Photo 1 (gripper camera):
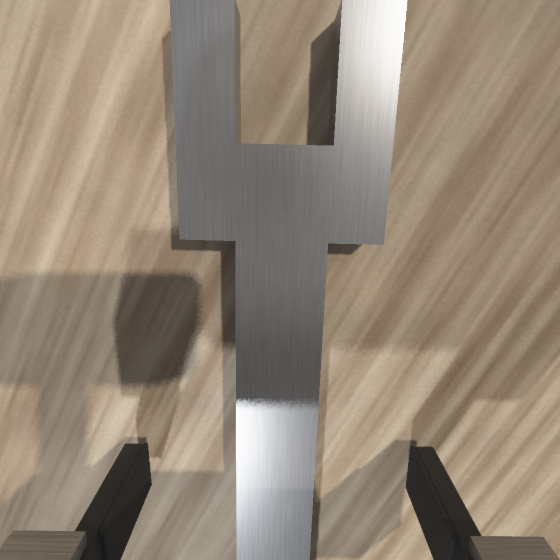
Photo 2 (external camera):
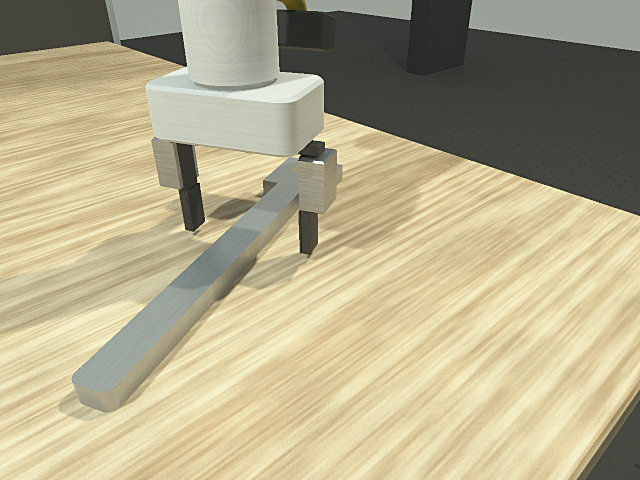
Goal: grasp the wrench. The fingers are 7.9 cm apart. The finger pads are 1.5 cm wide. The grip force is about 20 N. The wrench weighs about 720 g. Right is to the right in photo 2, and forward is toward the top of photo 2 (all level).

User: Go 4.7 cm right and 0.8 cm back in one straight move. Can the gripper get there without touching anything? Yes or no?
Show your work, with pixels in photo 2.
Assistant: Path of the gripper's tip: (250, 236) to (318, 242)
Height above the table: 0.6 cm to 0.6 cm
After 2.8 cm, a finger hits the wrench at (231, 226).
Answer: No
